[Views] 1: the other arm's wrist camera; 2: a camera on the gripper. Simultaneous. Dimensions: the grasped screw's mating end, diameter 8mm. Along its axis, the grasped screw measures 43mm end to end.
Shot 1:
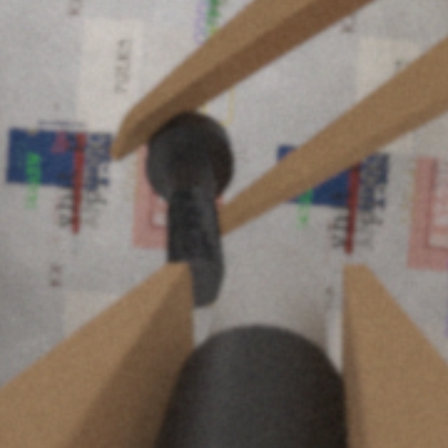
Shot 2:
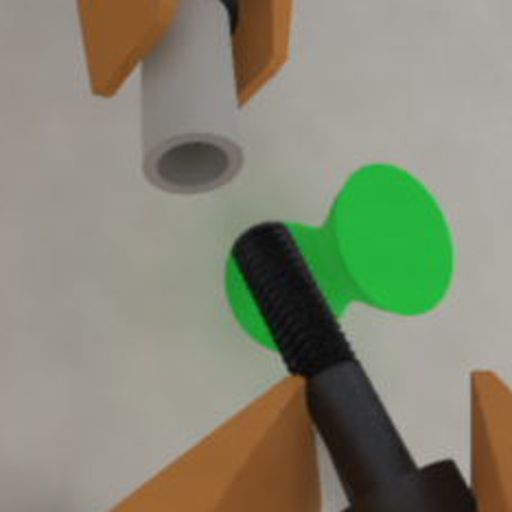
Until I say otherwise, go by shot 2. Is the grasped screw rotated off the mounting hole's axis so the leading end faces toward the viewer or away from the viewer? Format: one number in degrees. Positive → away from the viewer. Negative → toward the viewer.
4.2
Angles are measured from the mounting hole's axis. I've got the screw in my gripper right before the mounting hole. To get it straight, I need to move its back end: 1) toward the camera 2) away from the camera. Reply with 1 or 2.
2
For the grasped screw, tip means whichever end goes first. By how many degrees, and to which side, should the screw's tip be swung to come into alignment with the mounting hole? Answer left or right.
15.0 degrees, right
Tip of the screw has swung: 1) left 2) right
1
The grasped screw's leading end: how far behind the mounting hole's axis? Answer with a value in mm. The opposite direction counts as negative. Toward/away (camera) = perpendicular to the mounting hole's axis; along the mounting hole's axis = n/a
8.0
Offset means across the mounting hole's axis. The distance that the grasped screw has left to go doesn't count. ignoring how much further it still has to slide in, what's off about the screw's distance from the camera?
it's too far
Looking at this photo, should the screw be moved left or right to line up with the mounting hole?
It should be moved left.
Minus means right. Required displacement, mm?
7.0 mm
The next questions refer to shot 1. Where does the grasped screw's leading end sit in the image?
[196, 285]
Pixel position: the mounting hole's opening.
[274, 291]
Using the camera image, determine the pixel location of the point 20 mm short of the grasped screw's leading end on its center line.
[192, 211]
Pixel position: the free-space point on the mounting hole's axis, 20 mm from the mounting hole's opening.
[281, 239]
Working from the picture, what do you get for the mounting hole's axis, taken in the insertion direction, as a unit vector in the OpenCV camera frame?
[0.00, 0.33, -0.95]
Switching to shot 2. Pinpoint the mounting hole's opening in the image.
[193, 165]
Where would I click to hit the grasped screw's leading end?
[259, 240]
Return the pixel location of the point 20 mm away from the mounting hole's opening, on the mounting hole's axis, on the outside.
[208, 316]
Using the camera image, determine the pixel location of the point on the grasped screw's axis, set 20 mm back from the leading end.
[328, 375]
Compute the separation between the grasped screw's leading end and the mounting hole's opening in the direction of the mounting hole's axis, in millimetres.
7.0
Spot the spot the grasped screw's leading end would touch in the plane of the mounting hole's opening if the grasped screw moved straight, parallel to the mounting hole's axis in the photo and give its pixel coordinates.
[253, 194]
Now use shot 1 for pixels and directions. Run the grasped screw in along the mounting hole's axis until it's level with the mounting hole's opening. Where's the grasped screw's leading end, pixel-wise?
[188, 306]
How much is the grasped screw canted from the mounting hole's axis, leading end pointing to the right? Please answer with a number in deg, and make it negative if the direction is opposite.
12.3
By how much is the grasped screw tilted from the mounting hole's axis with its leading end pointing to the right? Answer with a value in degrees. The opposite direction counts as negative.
12.3
